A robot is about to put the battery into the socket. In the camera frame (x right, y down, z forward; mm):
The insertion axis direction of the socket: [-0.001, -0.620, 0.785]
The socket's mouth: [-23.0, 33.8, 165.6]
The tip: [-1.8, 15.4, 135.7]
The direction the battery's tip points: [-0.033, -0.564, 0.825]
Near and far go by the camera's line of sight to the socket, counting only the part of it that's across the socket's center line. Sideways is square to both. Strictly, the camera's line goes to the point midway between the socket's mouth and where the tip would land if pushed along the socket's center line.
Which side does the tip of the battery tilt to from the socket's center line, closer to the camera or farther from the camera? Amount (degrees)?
4° farther
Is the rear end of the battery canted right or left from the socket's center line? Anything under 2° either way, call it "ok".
ok
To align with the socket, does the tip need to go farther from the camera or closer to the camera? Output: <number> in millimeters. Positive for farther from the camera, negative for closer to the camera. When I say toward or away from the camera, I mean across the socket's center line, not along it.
35
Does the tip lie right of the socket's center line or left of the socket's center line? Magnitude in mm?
17 mm right
